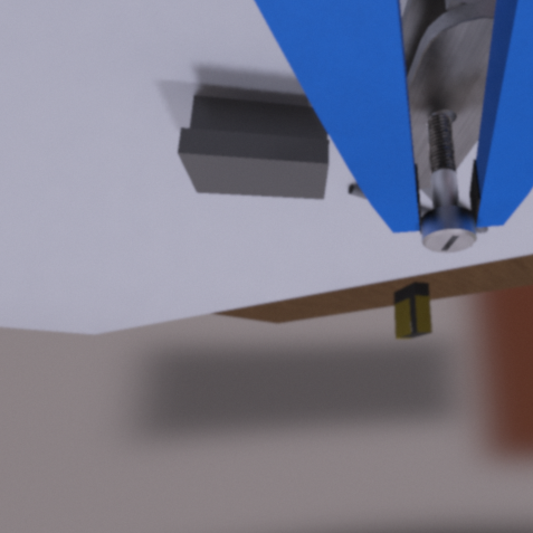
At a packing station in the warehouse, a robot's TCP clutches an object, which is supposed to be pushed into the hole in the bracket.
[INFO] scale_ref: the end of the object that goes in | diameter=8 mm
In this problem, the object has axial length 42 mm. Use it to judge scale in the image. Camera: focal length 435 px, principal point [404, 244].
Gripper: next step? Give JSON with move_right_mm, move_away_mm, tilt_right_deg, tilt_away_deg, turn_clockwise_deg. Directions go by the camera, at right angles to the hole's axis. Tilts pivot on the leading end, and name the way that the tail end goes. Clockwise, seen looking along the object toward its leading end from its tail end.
{"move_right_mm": 1.5, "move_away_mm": 0.8, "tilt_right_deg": 0, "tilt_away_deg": 5, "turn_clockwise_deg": 0}
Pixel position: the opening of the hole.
[443, 117]
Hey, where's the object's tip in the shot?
[438, 121]
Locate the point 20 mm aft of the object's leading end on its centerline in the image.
[443, 175]
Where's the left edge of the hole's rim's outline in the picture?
[429, 119]
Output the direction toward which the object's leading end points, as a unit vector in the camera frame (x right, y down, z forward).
[-0.04, -0.92, 0.40]
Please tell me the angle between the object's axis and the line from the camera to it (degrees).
51
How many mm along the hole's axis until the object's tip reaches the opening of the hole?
1.6 mm
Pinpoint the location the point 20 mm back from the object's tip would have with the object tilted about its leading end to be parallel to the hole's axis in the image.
[443, 178]
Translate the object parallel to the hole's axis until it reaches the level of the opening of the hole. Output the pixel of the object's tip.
[438, 116]
